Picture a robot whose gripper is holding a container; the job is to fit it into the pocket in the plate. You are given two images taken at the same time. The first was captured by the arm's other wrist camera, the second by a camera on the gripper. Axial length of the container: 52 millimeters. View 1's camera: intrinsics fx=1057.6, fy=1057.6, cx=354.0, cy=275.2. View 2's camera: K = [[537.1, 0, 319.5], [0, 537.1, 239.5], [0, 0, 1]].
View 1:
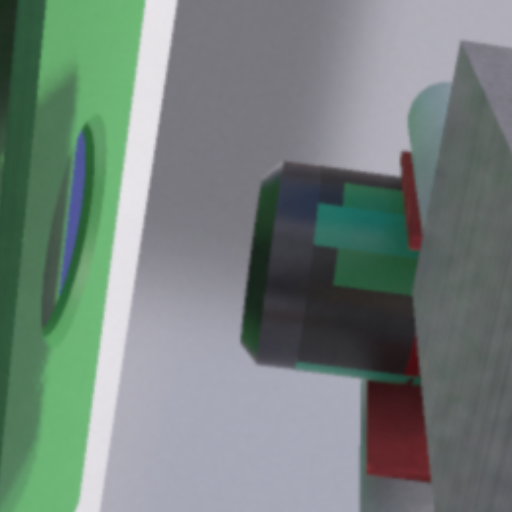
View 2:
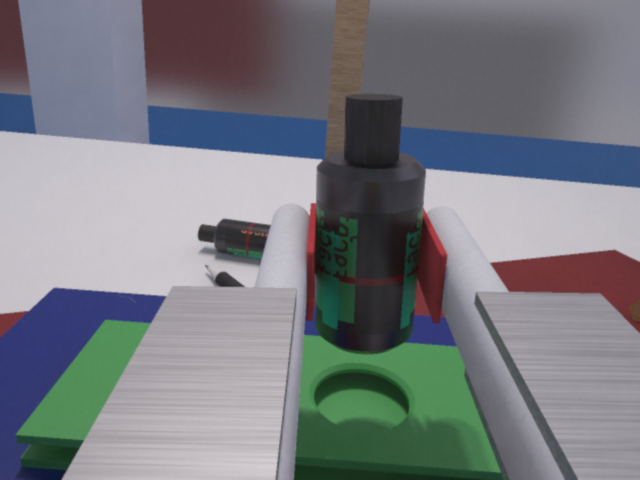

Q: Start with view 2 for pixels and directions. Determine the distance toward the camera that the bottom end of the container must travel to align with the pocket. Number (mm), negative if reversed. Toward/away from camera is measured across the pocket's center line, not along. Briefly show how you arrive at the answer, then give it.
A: View 2: leading end at (363, 332), pocket at (362, 394)
View 1: leading end at (251, 260), pocket at (76, 232)
Let g be the gap along the axis, d the offset away from view 2's camera, and s the offset to the right in view 2
s ≈ -1.4 mm
In view 2 it looks 13.4 mm out along the axis: 0.79 g + 0.61 d = 13.4
In view 1 it looks 18.3 mm out along the axis: 0.98 g + 0.18 d + 0.05 s = 18.3
Solving: g = 19.3 mm, d = -3.0 mm
=> -3.0
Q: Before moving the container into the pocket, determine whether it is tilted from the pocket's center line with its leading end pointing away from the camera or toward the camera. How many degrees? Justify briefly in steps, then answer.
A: If it were straight, the container would be seen about 58° from end-on
It's seen about 59° from end-on
Its tail end leans 59 - 58 = 1° away from the camera, so its leading end points toward the camera
=> toward, 1°
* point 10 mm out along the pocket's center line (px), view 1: (168, 249)
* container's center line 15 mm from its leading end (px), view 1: (390, 278)
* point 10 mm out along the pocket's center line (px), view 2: (366, 360)
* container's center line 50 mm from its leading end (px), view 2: (373, 107)
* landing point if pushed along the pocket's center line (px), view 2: (355, 400)
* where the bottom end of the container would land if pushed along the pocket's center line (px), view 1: (72, 225)
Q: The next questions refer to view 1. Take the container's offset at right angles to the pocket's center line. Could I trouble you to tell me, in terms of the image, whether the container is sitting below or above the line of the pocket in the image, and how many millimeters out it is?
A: Above, 0.6 mm
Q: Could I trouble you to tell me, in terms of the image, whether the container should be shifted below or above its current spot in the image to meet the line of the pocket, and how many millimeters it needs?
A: Below, 0.6 mm
